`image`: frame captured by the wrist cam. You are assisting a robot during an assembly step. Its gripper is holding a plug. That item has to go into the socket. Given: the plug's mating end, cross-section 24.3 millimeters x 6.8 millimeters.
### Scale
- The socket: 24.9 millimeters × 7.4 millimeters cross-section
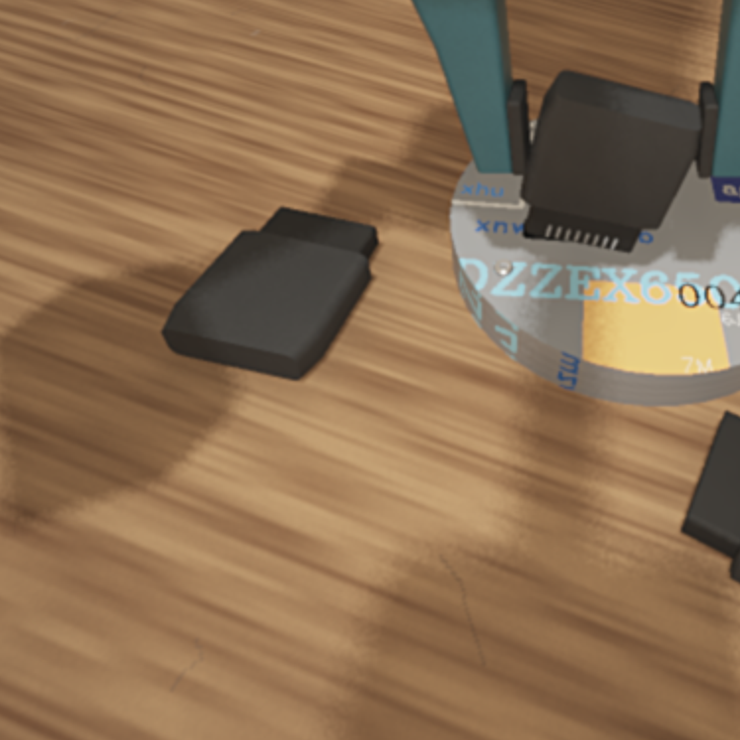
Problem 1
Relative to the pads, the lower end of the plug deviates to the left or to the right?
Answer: left
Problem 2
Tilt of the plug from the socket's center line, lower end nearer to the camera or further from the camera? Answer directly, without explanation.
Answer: further
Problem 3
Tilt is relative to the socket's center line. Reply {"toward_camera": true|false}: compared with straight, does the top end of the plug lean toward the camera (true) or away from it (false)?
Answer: {"toward_camera": true}
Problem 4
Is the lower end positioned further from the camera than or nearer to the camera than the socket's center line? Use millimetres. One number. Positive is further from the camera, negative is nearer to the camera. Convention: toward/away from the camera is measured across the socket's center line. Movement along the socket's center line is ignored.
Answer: -9
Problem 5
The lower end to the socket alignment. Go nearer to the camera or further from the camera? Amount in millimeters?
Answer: 9 mm further
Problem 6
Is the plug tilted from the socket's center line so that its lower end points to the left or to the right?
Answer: left
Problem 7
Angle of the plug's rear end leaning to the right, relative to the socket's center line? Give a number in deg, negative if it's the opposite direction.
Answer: +9
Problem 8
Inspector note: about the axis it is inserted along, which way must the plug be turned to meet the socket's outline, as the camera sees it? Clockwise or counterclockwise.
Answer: counterclockwise
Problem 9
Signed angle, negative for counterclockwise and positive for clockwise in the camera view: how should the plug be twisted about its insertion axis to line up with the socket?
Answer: -2°
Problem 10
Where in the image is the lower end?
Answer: (580, 232)
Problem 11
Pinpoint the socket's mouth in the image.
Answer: (574, 231)
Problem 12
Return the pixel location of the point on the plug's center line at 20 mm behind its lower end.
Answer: (603, 170)
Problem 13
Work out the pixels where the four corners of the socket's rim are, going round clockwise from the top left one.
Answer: (524, 217), (625, 224), (626, 245), (521, 238)
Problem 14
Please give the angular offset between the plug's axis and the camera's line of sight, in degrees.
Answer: 42
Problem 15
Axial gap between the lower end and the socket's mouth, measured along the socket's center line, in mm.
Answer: 8 mm
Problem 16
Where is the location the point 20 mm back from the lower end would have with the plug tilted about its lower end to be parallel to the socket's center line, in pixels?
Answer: (589, 161)
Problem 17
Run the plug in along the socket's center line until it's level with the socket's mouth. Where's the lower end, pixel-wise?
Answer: (576, 258)
